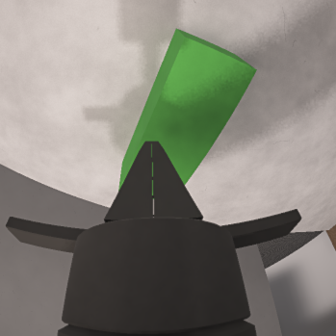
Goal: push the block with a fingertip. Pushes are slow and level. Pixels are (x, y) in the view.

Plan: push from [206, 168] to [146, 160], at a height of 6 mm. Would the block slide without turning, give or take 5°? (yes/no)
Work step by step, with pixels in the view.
In the view, it goes mostly left.
The center of mass is at [175, 127]. Projected to the push's height, it's at [173, 118].
The push's line passes below the center of mass.
Pushing left, below the center of mass, turns it clockwise.
Answer: no
